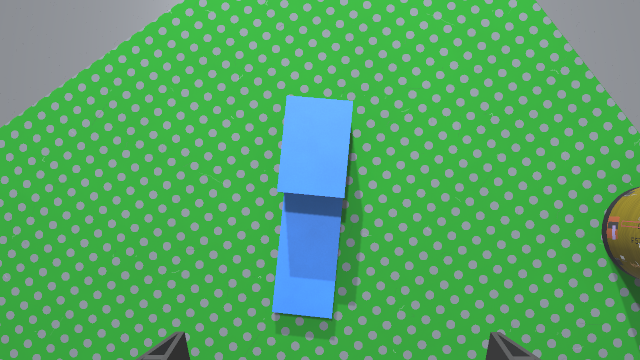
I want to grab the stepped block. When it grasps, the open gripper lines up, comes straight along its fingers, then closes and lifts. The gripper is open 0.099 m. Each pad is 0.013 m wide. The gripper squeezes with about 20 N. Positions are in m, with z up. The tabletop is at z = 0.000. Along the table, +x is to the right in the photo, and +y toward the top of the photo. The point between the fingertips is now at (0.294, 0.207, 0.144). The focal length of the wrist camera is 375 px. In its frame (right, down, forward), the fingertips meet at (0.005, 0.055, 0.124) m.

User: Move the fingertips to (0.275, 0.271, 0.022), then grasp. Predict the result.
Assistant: It's held firmly, and lifts cleanly.

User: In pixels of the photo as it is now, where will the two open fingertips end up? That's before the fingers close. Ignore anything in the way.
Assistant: (232, 177) and (380, 175)

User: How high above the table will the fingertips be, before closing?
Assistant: 0.022 m
